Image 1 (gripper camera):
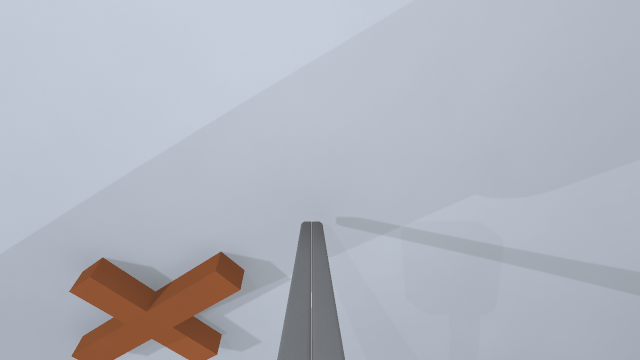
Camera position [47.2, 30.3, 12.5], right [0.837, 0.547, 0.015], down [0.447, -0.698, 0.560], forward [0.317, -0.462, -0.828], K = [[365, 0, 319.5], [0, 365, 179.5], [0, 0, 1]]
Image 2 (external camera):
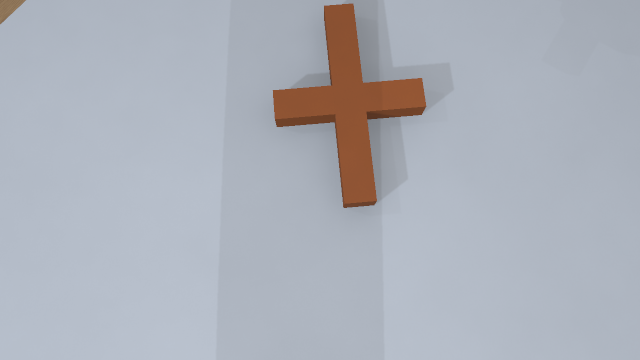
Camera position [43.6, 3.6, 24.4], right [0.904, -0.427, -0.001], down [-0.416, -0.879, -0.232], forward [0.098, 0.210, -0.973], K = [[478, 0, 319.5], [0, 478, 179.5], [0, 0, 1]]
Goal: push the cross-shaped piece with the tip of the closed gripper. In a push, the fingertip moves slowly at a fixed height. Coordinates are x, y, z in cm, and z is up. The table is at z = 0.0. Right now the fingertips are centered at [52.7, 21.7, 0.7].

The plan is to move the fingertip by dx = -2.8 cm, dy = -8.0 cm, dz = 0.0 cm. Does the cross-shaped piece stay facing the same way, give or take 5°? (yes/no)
yes
